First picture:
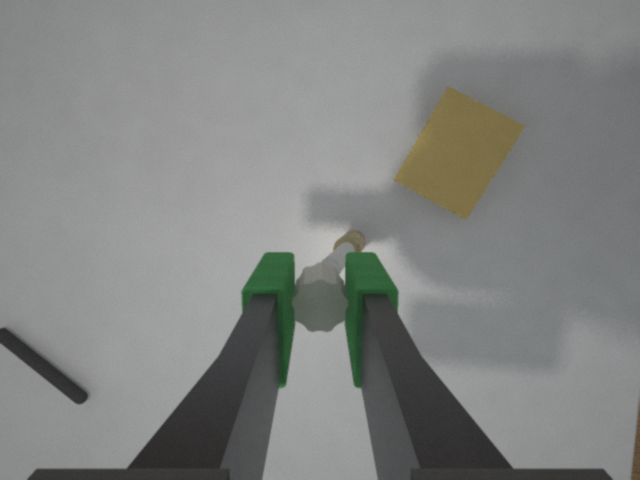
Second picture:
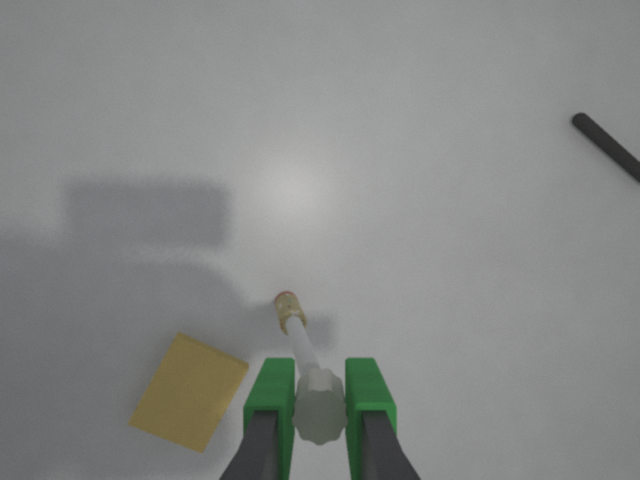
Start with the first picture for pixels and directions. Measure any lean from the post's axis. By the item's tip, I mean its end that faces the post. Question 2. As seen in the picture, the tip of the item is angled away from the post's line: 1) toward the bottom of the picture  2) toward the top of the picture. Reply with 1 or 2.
2
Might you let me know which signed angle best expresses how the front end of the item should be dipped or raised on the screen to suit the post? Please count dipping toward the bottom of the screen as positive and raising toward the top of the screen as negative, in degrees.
+6°
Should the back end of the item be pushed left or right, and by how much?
Left, 10°
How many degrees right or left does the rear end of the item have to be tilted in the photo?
10° left.
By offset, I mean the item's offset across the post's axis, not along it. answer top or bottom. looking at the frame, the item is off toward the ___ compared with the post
bottom
